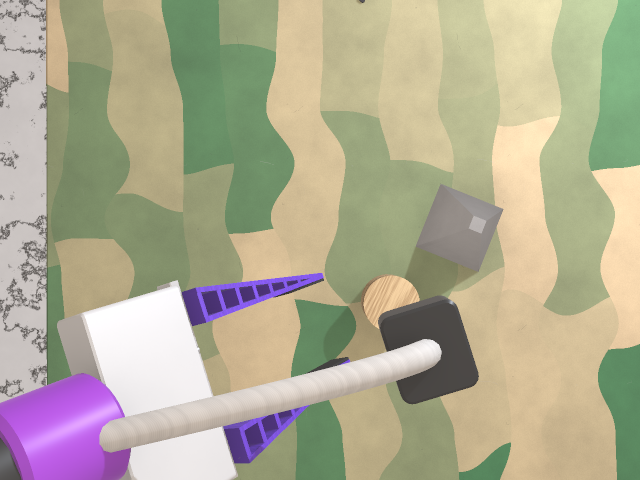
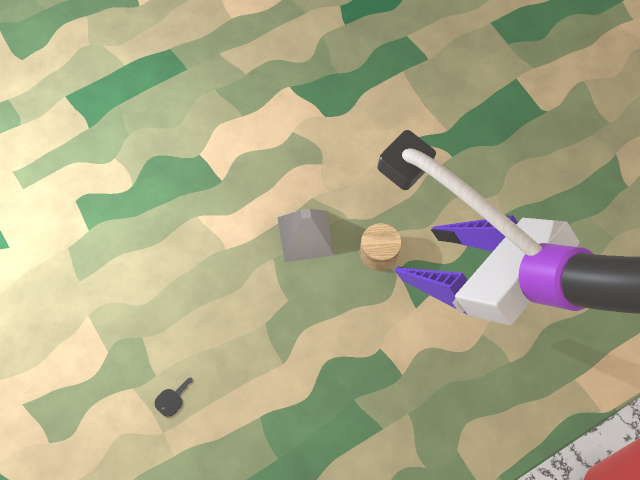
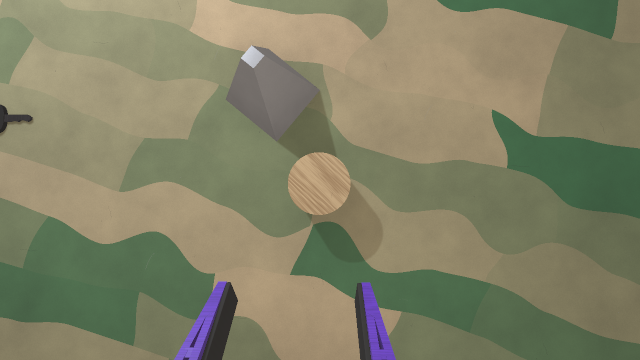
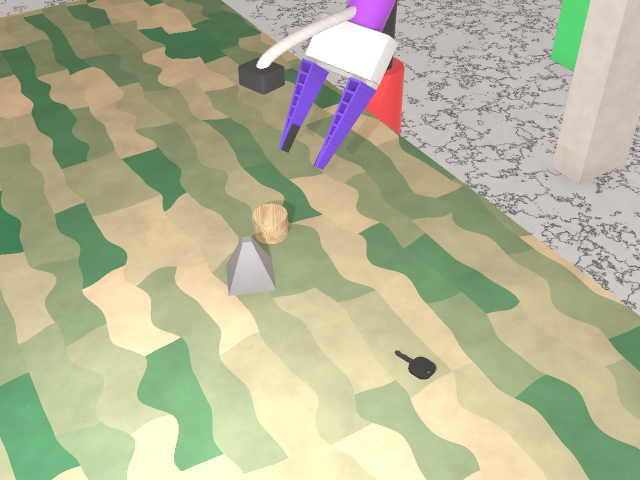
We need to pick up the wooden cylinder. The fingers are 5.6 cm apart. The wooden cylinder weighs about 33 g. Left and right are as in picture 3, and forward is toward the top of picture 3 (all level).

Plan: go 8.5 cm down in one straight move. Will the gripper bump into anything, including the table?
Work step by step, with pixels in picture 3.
Path of the gripper's tip: (295, 291) to (307, 249)
Height above the table: 9.8 cm to 1.3 cm
Nothing is in the way.
Answer: No.
